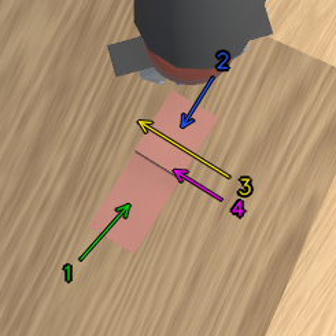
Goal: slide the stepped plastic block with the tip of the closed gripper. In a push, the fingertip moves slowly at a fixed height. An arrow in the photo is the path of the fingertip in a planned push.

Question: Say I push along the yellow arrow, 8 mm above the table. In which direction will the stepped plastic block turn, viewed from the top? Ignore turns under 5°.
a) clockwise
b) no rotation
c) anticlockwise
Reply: c
